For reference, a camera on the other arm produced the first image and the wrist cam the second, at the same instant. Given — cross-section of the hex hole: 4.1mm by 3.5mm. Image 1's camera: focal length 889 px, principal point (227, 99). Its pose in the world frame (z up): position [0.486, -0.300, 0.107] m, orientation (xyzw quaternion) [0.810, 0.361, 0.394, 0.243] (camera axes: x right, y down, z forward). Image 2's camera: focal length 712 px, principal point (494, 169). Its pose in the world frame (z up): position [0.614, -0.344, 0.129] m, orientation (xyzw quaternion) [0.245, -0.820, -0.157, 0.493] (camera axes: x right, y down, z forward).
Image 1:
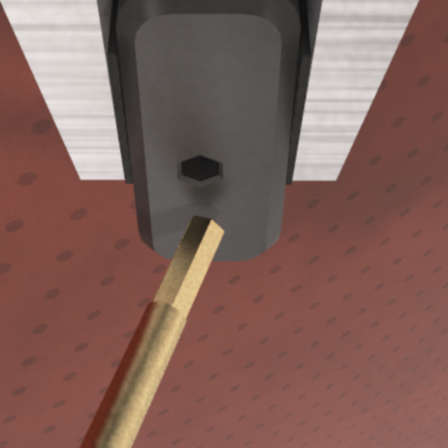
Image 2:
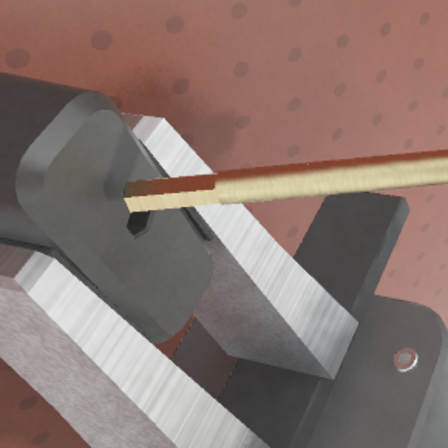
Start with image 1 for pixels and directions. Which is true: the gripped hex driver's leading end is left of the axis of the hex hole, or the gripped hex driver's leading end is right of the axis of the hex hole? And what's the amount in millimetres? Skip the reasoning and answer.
0.7 mm right
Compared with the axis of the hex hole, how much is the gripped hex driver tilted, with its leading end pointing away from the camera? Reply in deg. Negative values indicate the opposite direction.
-1
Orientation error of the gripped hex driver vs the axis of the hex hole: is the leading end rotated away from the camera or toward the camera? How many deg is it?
1° toward
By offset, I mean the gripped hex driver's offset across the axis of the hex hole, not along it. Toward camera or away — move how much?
6.0 mm toward the camera.
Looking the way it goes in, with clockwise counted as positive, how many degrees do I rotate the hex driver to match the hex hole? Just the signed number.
-18
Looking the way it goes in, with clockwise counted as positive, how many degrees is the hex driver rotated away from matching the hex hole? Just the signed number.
+18
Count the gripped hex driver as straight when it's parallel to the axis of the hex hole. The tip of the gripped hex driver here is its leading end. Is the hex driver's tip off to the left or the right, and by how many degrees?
The right, 21°
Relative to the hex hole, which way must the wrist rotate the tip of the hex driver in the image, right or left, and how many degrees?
Left, 21 degrees
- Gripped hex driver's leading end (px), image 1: (207, 226)
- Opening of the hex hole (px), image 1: (200, 171)
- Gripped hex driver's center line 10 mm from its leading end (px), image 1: (166, 313)
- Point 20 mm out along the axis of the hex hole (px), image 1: (197, 374)
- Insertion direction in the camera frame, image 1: [-0.01, -0.74, 0.68]
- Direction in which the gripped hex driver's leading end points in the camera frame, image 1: [0.35, -0.70, 0.63]
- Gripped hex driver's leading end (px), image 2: (130, 196)
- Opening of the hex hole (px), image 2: (141, 219)
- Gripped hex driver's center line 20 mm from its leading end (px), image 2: (312, 179)
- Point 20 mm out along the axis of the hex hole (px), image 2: (295, 256)
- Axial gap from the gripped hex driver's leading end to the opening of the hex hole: 2.0 mm
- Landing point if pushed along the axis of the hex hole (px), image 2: (114, 192)
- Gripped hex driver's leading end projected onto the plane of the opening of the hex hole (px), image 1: (207, 209)
